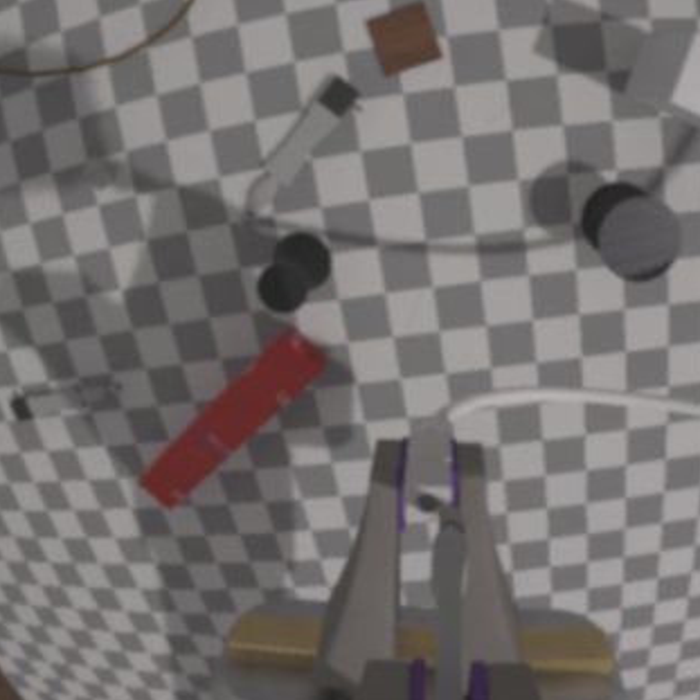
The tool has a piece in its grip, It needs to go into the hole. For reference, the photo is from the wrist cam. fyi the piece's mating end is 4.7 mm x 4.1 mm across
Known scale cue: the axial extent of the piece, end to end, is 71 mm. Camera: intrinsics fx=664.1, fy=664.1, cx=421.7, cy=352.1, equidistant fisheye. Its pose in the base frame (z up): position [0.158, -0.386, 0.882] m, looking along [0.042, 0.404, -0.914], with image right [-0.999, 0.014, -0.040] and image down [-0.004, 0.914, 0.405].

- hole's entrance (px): (427, 503)
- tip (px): (449, 514)
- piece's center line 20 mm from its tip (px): (449, 577)
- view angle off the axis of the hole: 34°
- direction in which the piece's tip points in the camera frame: [0.04, -0.30, 0.95]
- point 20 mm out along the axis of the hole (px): (424, 570)
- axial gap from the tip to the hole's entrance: 1.3 mm
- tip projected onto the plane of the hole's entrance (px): (449, 510)
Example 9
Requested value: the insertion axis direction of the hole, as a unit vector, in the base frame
[0.01, 0.05, -1.00]
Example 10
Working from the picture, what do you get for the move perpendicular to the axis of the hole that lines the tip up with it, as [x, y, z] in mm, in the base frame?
[4.3, -1.6, 0.0]
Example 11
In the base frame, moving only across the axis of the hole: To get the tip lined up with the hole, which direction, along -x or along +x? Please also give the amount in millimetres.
+x, 4.3 mm
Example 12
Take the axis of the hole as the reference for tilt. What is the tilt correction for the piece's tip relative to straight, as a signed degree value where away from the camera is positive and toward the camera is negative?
-3°
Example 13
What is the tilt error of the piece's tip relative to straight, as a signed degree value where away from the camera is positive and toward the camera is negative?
+3°
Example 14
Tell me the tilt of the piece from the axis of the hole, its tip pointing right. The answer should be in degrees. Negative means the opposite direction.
1
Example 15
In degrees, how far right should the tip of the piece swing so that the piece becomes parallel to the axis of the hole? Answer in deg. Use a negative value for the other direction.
-1
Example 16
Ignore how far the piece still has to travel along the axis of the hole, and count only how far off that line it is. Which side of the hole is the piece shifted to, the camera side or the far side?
The far side, 1.6 mm.
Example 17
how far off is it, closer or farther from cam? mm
farther, 1.6 mm
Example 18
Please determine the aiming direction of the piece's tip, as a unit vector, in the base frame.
[0.00, 0.11, -0.99]
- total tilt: 3°
